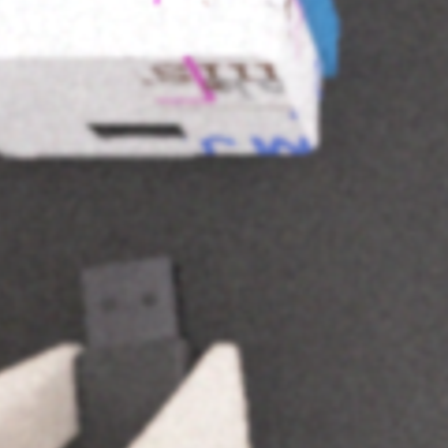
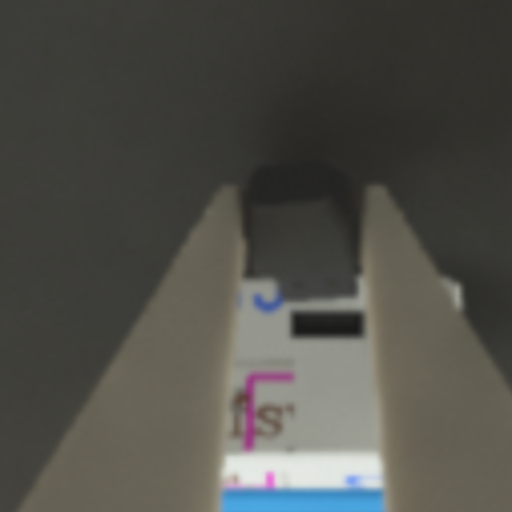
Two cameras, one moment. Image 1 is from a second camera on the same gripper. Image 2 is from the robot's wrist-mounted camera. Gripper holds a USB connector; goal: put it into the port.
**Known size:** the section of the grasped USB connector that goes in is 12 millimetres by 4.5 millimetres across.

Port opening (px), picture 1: (137, 130)
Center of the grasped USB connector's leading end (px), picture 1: (130, 266)
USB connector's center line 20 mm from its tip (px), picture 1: (144, 409)
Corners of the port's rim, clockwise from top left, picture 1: (88, 124), (175, 123), (184, 136), (100, 137)
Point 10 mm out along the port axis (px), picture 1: (134, 197)
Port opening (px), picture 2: (327, 324)
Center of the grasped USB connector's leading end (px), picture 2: (320, 288)
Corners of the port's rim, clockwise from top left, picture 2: (292, 312), (361, 312), (362, 336), (292, 336)
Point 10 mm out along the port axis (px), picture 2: (327, 297)
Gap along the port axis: 21.4 mm
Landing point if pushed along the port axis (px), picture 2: (319, 348)
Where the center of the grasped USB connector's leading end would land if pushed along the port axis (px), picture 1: (136, 117)

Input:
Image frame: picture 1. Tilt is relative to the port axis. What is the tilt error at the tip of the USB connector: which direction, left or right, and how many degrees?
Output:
Left, 7°

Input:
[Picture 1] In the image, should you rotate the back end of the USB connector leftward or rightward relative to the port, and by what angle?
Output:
Leftward, 7°

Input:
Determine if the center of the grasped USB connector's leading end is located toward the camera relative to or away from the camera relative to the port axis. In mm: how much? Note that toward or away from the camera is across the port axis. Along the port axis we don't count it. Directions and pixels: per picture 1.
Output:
Toward, 4.9 mm
